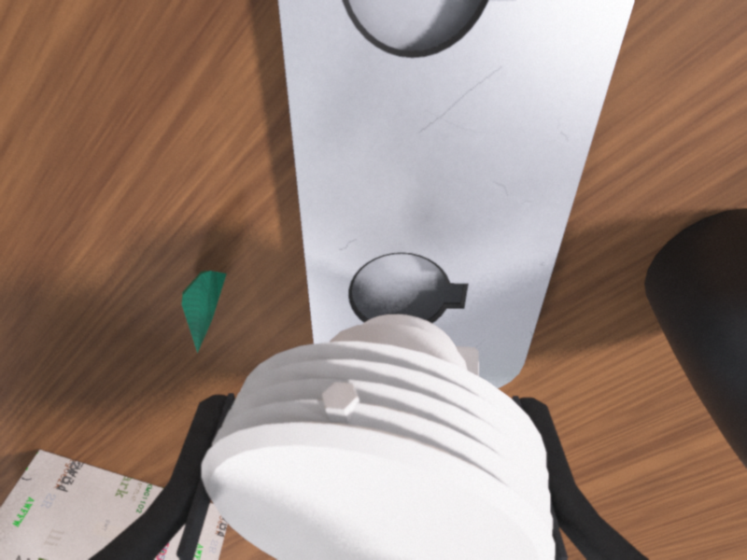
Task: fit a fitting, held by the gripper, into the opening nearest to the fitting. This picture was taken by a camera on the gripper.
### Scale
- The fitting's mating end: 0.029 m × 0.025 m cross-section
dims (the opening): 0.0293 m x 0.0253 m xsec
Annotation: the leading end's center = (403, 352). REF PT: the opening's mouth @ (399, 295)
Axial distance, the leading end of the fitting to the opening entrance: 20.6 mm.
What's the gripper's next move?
Swing the fitting's rear end 12° right and 2° closer to the camera, pivoting on its leading end. Roll it 8° clockwise, as seen from its rear end. Then slide it straight in.
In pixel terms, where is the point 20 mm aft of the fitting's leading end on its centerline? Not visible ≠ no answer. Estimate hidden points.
(387, 430)
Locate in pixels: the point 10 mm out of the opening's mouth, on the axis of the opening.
(401, 321)
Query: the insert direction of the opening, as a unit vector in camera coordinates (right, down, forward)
[0.01, -0.60, 0.80]
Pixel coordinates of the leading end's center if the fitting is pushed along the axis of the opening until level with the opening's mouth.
(399, 295)
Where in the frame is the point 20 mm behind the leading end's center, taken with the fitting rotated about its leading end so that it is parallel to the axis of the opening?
(408, 429)
